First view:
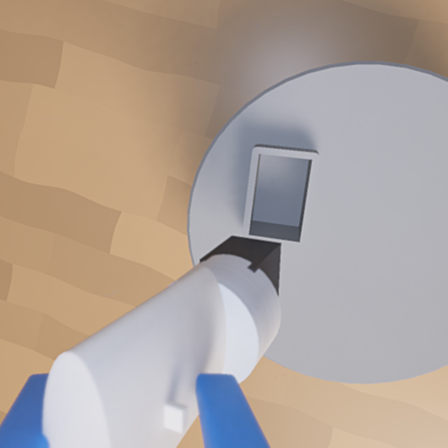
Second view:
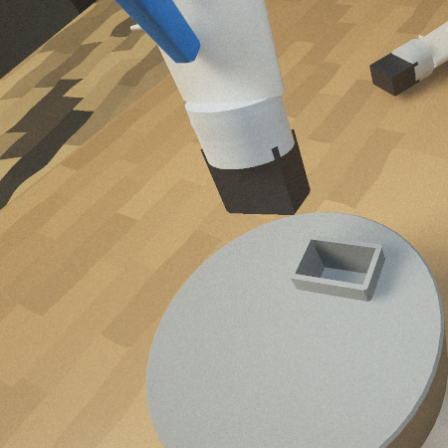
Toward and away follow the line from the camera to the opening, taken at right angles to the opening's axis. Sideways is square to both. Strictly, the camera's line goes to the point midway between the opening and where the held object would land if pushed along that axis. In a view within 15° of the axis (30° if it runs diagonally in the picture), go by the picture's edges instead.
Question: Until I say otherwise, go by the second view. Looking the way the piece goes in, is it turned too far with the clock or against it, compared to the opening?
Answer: Against it
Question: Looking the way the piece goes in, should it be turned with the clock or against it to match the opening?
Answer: With it
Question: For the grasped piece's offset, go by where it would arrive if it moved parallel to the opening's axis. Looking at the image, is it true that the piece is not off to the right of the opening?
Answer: Yes
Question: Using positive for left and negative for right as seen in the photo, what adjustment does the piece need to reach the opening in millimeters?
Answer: -10.0 mm
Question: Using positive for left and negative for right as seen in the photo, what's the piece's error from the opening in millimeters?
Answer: +10.0 mm
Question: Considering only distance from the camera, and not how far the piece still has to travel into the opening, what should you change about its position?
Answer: Move it closer to the camera
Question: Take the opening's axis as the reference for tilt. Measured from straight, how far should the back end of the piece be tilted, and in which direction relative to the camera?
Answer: 13°, toward the camera
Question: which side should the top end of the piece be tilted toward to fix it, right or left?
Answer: left
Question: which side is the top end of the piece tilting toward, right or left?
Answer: right
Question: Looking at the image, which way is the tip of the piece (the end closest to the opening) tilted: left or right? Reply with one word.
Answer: left
